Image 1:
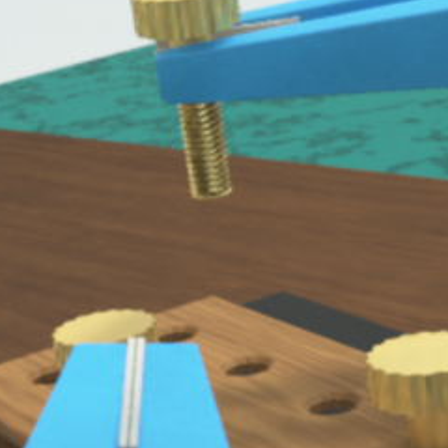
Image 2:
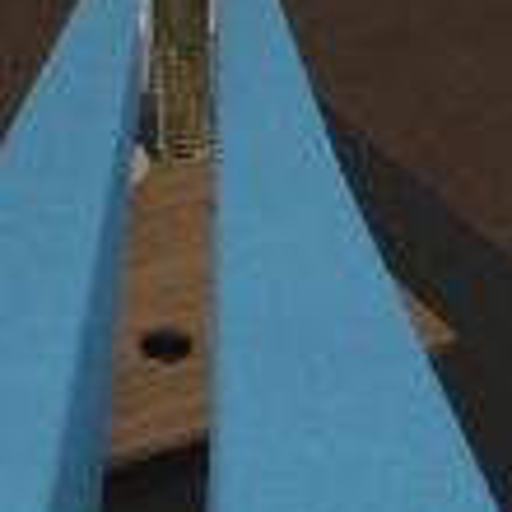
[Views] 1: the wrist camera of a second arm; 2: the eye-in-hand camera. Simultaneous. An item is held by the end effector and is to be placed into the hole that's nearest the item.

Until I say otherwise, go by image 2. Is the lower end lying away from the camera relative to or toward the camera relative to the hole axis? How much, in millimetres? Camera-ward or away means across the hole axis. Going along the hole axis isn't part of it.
away, 1.9 mm
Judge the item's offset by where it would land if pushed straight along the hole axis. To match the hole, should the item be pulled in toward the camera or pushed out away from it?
Pulled in
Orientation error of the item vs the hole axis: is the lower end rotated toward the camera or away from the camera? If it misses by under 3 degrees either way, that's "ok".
ok
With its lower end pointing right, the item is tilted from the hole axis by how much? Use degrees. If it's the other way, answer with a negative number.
6
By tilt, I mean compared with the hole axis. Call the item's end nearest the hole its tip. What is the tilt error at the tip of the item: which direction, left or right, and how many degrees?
Right, 6°
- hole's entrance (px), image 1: [246, 366]
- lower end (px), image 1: [211, 192]
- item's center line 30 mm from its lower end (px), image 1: [189, 37]
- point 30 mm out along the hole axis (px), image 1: [225, 219]
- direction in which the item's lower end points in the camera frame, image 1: [0.14, 0.90, 0.41]
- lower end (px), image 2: [185, 148]
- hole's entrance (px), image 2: [165, 339]
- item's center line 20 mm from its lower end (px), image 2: [182, 25]
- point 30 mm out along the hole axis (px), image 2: [180, 186]
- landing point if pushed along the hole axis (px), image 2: [166, 331]
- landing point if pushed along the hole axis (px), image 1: [236, 367]
